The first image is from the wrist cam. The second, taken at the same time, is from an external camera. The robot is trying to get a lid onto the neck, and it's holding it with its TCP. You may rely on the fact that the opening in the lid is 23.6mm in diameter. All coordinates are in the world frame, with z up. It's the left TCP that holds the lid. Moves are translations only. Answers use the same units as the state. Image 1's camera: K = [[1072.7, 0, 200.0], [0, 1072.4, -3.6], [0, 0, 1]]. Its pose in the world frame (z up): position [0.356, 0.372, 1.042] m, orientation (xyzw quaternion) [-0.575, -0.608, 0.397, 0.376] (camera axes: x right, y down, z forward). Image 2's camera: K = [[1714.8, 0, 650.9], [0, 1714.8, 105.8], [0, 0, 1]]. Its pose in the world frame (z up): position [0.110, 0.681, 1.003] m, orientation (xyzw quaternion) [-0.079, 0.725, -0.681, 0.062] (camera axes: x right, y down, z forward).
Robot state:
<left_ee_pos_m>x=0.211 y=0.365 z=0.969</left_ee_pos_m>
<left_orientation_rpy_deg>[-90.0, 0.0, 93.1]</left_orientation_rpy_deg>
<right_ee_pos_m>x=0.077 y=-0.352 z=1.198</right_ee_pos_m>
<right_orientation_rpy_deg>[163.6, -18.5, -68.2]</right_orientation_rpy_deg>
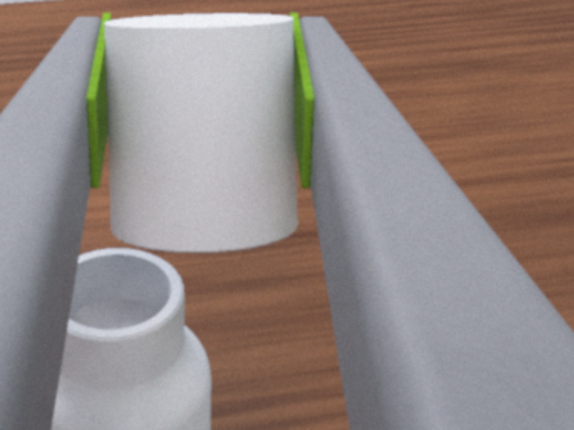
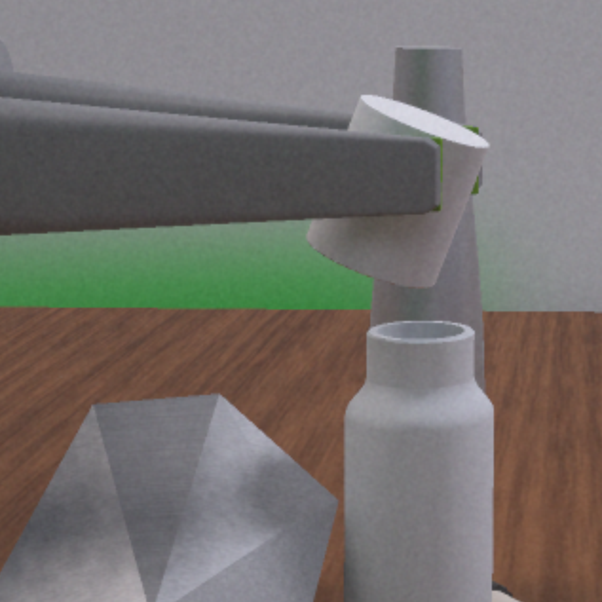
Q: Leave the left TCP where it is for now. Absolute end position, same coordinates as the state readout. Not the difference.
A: x=0.211 y=0.365 z=0.969
